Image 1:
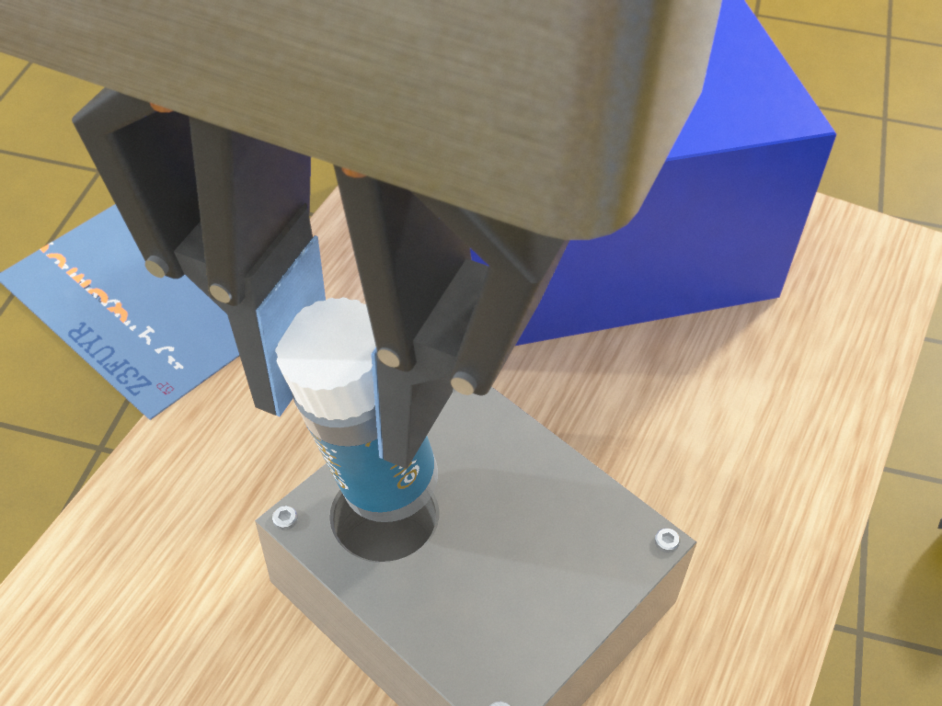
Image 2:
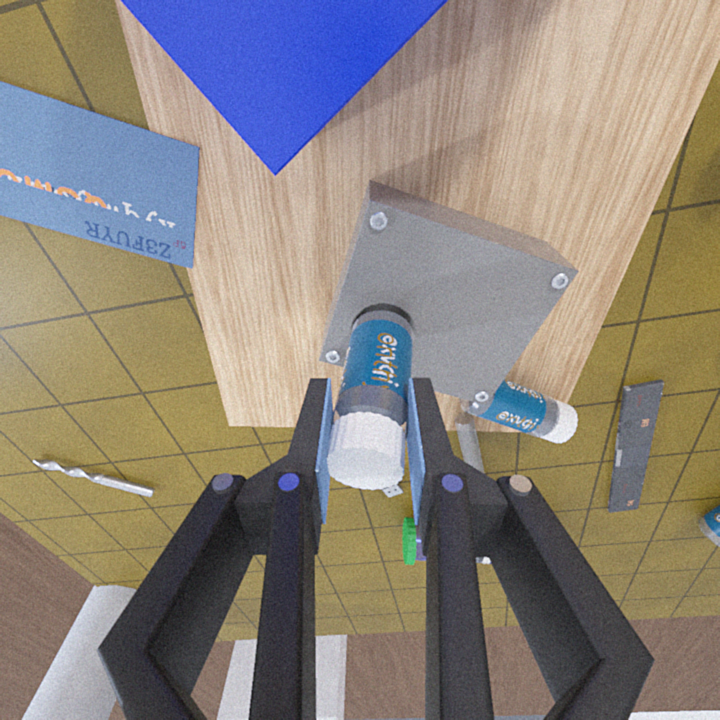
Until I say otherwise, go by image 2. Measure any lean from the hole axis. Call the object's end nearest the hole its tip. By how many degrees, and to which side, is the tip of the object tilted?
7° to the right

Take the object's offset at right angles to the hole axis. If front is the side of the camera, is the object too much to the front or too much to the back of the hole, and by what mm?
Too much to the front, 5.1 mm.

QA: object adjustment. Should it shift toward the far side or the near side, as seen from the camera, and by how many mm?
Far side, 5.1 mm

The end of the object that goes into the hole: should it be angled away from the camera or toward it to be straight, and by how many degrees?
Away from the camera, 8°

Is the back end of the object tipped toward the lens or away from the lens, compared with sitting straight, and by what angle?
Away from the lens, 8°
